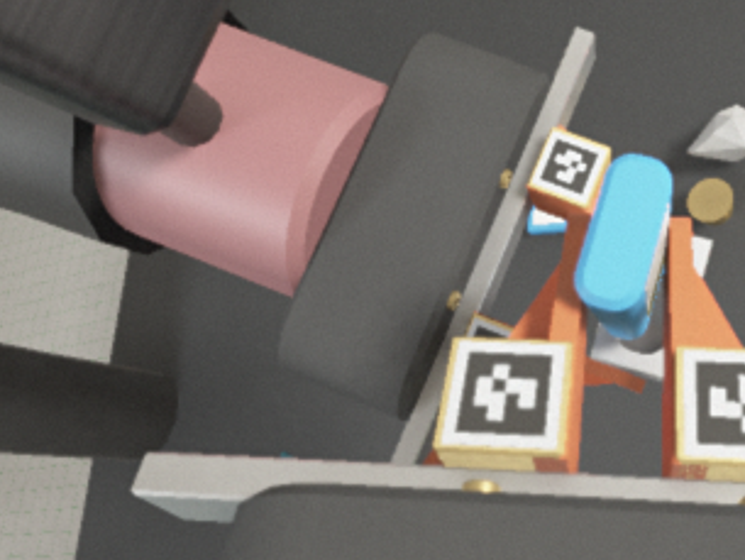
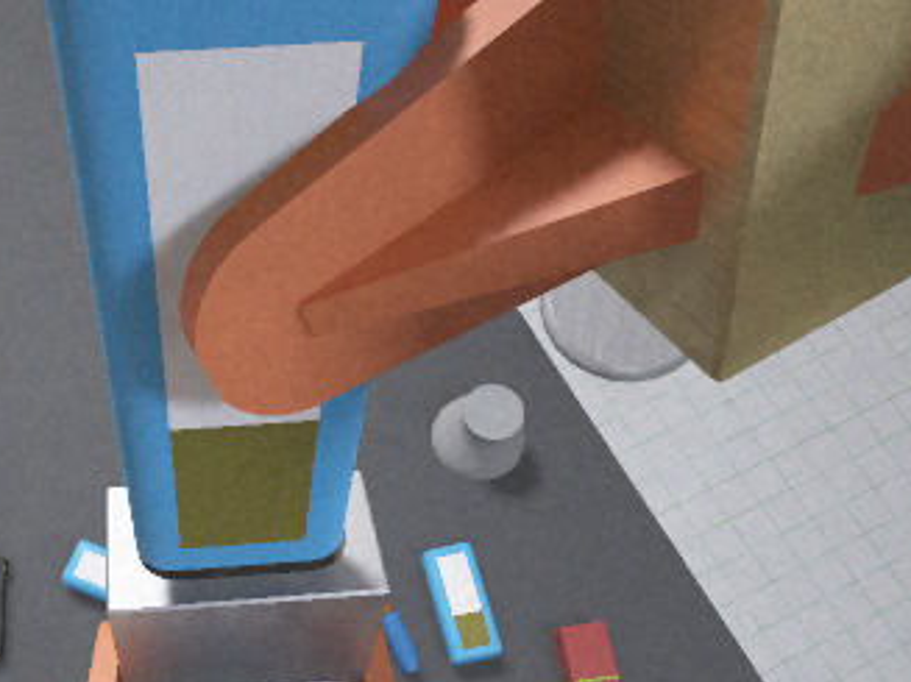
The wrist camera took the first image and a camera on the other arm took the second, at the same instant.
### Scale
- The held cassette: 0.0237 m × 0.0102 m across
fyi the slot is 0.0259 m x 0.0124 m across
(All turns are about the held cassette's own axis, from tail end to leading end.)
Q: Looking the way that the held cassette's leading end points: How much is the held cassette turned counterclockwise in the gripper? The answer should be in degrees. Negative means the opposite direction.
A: -14
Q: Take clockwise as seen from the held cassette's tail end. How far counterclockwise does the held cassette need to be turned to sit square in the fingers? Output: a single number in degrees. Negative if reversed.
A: +14
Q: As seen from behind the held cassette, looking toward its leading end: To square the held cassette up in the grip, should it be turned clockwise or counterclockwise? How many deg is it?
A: 14° counterclockwise
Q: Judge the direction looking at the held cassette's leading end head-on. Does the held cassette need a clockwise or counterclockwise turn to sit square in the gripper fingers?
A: clockwise
